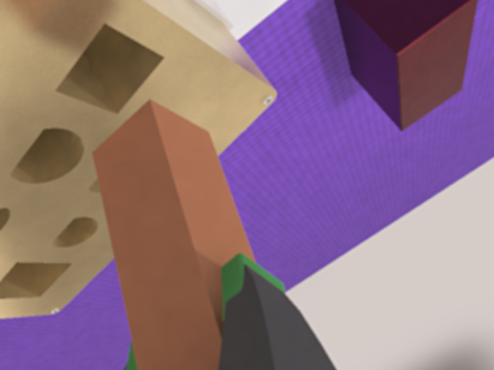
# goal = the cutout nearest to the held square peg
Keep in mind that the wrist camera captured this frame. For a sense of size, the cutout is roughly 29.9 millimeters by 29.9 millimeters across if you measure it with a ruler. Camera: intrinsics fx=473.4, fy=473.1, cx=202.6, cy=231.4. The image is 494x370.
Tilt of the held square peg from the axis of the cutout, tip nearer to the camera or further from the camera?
Further
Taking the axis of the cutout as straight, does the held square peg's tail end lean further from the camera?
No
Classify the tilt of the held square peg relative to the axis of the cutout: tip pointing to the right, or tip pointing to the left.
Right
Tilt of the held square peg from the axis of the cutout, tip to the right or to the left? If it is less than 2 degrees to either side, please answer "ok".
Right
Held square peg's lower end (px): [151, 141]
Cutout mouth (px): [111, 73]
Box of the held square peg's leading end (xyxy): [92, 98, 209, 176]
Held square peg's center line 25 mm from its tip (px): [169, 204]
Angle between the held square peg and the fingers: 31 degrees
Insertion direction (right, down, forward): [-0.46, -0.79, 0.40]
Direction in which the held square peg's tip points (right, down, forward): [-0.27, -0.86, 0.44]
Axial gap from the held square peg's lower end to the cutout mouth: 34 mm
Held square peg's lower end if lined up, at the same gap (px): [150, 141]
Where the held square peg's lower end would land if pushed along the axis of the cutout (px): [112, 73]
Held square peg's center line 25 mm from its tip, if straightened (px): [185, 199]
